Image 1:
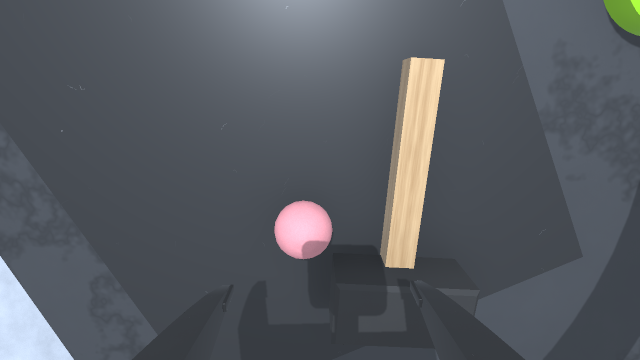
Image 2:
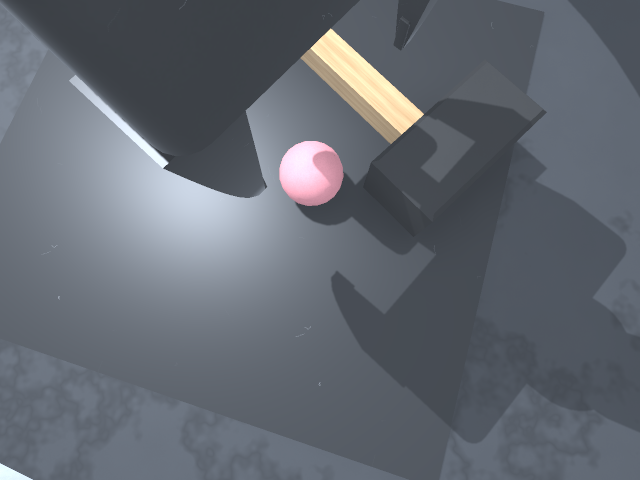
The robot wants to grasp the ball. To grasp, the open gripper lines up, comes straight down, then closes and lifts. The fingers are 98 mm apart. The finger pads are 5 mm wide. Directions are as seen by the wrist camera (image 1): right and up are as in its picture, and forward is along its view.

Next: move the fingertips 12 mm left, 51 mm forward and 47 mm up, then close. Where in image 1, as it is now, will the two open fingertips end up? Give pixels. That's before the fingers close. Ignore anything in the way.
(235, 199) and (373, 196)

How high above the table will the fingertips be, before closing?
26 mm

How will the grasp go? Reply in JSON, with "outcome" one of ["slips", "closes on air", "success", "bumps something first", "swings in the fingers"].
{"outcome": "closes on air"}

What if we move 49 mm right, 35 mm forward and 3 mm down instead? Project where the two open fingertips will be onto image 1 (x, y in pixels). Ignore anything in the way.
(321, 275) and (469, 272)

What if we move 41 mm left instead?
(160, 288) and (335, 284)

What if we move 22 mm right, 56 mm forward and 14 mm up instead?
(284, 243) and (419, 240)
